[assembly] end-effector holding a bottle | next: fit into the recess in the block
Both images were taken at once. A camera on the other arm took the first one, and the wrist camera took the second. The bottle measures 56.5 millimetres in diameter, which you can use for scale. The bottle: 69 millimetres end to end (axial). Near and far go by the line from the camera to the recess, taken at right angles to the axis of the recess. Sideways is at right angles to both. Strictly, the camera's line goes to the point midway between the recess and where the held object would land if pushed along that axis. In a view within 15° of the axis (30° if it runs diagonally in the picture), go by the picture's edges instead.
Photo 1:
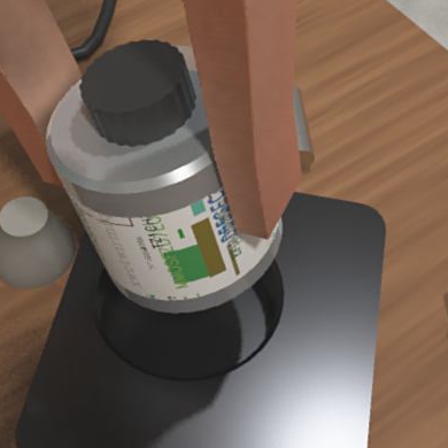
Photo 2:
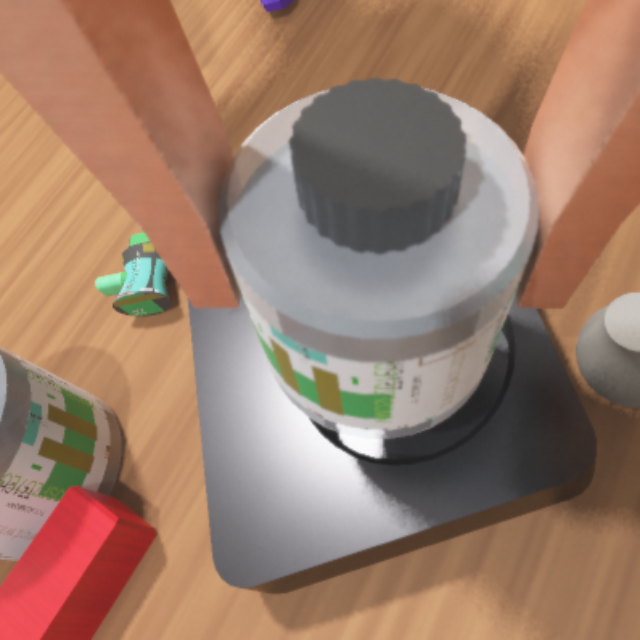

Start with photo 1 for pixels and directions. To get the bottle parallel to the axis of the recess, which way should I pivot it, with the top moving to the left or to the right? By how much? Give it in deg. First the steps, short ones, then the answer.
Lower end at (194, 239)
50 mm back along its center line: (151, 127)
If it were straight, that would be at (194, 138)
The difference has a component of 43.4 px to the left
At about 3.71 px/mm, that's 43.4 / 3.71 = 11.7 mm
Its top leans asin(11.7 / 50) = 14° that way, so its lower end points to the right
Answer: 14° right
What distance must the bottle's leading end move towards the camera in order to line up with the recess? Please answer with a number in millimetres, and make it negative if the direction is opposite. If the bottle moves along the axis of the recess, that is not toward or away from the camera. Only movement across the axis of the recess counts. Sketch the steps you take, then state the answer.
Photo 1: lower end at (194, 239), recess at (187, 289)
Photo 2: lower end at (377, 329), recess at (399, 349)
Let g be the gap along the axis, d the offset away from photo 1's camera, and s the offset to the right in photo 1
s ≈ 2.2 mm
In photo 1 it looks 15.4 mm out along the axis: 0.49 g + 0.87 d - 0.01 s = 15.4
In photo 2 it looks 7.2 mm out along the axis: 0.44 g - 0.9 d = 7.2
Solving: g = 24.5 mm, d = 4.0 mm
Answer: 4.0
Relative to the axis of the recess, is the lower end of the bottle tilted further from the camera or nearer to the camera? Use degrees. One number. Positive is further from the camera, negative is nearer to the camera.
-6
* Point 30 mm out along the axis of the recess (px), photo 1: (187, 241)
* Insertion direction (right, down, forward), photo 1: [-0.03, 0.61, 0.79]
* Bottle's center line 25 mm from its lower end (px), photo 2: (377, 279)
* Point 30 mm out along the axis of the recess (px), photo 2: (372, 302)
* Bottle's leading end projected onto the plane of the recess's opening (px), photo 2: (399, 364)
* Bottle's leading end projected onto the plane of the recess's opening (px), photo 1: (193, 279)
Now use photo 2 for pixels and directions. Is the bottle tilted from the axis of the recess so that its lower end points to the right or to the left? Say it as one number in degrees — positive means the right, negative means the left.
-13
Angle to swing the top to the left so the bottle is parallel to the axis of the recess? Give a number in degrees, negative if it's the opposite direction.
13
